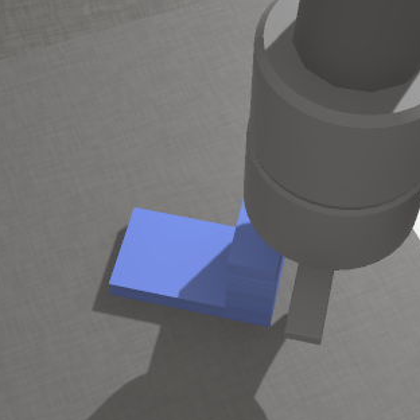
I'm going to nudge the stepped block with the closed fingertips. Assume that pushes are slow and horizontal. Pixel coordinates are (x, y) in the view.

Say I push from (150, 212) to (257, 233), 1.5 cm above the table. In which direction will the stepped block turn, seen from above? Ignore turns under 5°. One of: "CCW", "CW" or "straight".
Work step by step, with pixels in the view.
In the view, it goes mostly right.
The center of mass is at (230, 257). Projected to the push's height, it's at (230, 262).
The push's line passes above the center of mass.
Pushing right, above the center of mass, turns it clockwise.
Answer: CW
